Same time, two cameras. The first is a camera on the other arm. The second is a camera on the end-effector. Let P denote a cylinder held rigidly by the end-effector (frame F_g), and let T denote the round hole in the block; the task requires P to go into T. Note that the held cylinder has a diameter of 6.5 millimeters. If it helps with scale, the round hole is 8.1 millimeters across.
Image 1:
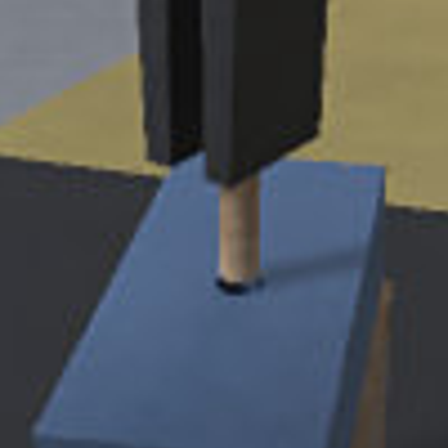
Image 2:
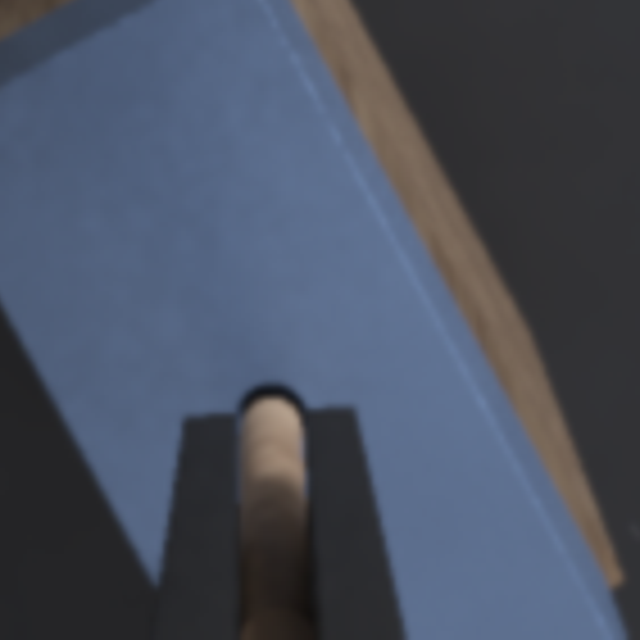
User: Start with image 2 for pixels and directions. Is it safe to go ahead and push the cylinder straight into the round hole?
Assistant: Yes. It's lined up and straight, so slide it straight in.
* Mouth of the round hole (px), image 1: [240, 283]
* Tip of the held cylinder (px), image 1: [240, 272]
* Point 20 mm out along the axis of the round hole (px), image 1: [239, 173]
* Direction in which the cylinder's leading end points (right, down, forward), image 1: [-0.01, 0.92, 0.38]
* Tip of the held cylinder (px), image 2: [270, 429]
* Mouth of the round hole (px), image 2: [271, 419]
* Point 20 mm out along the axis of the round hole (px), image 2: [274, 522]
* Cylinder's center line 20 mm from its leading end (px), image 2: [274, 532]
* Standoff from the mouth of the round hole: 2.1 mm
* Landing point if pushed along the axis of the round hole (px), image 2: [270, 419]
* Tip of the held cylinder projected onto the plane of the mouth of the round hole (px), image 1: [240, 283]
